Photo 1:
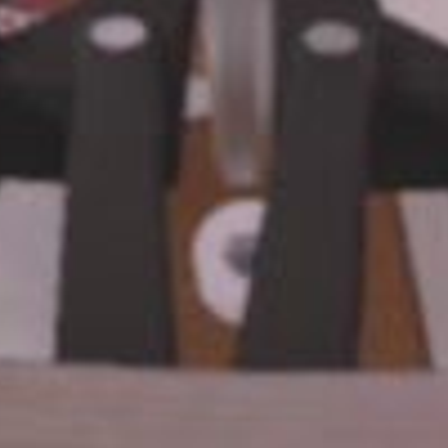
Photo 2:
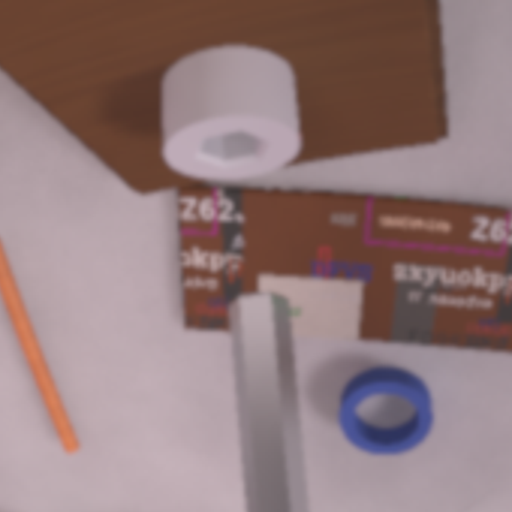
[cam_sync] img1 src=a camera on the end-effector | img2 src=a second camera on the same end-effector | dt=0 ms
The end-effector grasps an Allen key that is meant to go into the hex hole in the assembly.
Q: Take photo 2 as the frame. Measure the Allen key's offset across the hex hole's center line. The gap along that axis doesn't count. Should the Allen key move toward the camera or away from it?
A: toward
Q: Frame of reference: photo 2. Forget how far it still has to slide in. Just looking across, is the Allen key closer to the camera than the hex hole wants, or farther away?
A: farther away
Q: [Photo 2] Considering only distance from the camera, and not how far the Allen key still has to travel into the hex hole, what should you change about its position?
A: Move it closer to the camera
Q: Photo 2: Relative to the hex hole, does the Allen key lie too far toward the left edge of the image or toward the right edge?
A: It lies too far toward the right edge.
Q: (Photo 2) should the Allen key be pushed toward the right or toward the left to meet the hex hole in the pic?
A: toward the left
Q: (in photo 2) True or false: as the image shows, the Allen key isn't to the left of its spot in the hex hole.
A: True
